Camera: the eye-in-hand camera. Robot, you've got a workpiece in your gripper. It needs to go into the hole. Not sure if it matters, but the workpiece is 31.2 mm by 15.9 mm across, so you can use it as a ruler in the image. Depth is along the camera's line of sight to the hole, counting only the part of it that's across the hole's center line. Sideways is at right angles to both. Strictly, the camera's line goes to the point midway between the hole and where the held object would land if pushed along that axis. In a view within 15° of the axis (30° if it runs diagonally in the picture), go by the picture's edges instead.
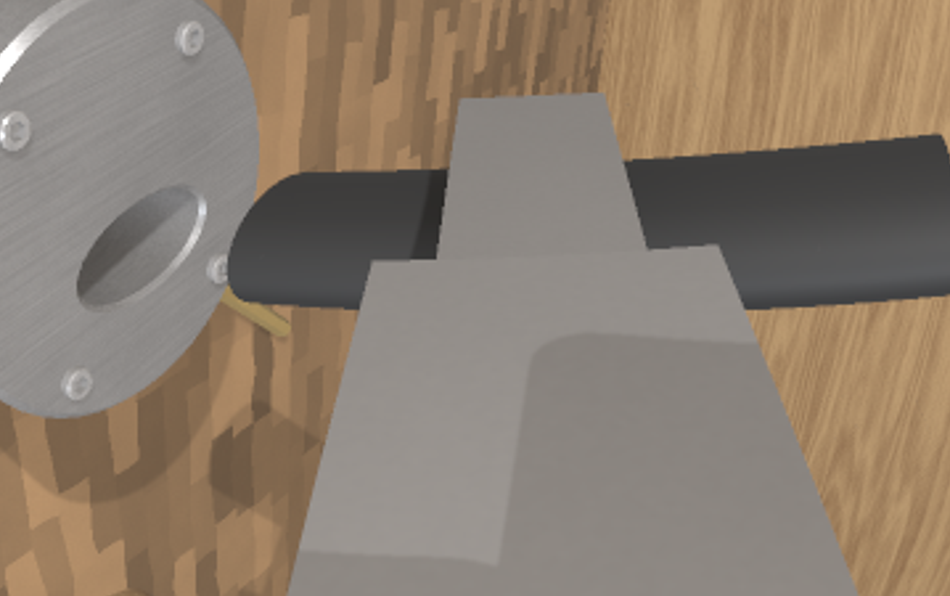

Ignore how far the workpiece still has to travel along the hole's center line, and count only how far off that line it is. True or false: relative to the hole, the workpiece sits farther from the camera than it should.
False

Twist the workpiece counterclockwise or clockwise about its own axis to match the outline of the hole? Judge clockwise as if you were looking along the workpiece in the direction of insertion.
Counterclockwise

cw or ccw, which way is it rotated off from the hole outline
cw

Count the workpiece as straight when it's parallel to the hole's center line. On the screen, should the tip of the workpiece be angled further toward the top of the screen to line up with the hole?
Yes
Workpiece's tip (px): x=283, y=235
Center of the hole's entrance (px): x=145, y=247
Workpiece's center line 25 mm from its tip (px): x=434, y=236
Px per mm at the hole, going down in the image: 5.6
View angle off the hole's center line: 51°
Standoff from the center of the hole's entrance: 31.7 mm
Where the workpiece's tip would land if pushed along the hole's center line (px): x=133, y=179
